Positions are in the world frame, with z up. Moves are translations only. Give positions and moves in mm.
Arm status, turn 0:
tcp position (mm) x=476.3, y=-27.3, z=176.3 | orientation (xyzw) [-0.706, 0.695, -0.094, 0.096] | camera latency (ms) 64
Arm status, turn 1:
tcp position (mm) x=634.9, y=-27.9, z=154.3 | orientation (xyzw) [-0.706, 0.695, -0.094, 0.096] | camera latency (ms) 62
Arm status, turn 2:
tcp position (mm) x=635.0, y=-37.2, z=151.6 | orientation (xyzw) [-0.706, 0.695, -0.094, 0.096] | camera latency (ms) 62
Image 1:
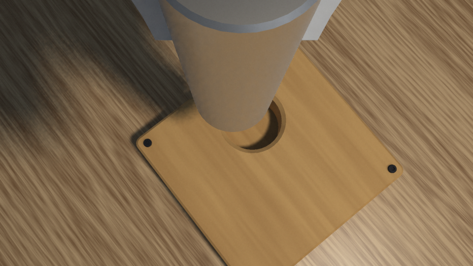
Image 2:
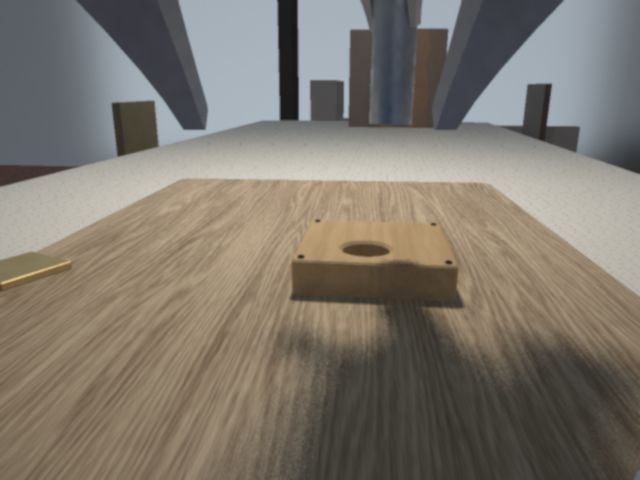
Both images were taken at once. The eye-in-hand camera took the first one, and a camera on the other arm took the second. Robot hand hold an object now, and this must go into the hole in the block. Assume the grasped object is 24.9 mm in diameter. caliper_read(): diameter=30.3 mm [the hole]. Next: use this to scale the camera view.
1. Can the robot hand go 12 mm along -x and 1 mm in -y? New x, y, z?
x=623.0, y=-38.2, z=151.6

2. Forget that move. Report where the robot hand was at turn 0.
x=476.3, y=-27.3, z=176.3
